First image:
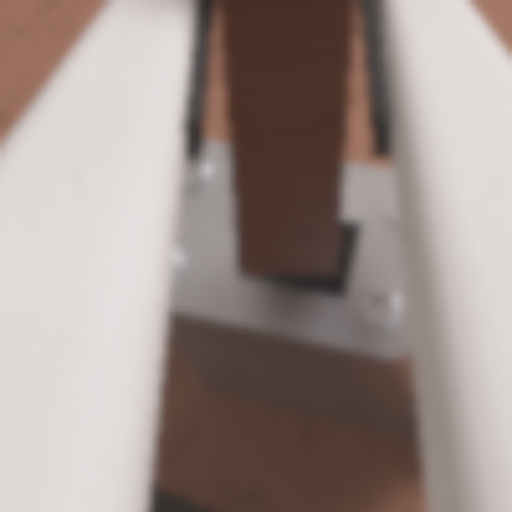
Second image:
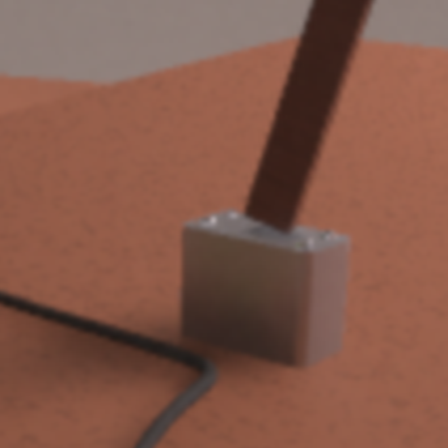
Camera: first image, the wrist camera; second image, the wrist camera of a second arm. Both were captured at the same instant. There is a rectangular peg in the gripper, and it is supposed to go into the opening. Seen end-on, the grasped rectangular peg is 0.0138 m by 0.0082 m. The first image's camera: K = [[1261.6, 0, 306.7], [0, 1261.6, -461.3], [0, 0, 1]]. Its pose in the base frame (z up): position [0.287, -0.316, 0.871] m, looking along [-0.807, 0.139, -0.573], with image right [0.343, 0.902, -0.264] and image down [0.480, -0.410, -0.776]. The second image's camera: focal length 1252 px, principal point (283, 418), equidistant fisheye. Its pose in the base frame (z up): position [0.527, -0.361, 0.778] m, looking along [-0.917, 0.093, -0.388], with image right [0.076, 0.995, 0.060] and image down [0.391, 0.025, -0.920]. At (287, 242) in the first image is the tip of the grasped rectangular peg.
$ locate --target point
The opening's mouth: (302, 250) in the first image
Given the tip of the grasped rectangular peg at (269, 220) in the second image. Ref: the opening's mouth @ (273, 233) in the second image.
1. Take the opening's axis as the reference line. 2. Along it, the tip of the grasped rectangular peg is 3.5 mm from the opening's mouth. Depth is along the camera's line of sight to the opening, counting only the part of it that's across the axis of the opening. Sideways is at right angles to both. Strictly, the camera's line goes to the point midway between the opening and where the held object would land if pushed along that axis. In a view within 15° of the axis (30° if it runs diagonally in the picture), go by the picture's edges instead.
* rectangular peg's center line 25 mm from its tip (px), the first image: (287, 165)
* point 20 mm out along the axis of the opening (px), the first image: (262, 181)
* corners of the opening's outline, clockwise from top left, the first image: (262, 204), (363, 222), (345, 299), (240, 277)
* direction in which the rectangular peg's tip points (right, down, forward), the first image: [-0.01, 0.75, 0.66]
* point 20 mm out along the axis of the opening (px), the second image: (277, 162)
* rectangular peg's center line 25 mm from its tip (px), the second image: (296, 138)
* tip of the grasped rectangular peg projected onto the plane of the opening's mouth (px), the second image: (269, 233)
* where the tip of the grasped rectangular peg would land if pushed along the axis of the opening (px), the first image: (294, 254)
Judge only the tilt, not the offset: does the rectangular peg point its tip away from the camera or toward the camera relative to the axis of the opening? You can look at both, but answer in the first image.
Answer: away
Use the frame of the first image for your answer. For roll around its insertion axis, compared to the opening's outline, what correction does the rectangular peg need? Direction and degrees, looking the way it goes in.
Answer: Clockwise 17°
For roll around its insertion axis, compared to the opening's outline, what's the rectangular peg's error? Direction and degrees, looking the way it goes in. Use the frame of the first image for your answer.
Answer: Counterclockwise 17°
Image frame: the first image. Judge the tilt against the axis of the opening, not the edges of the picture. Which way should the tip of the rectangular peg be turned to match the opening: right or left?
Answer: Right
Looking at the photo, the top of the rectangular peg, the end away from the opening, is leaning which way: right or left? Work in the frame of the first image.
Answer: right
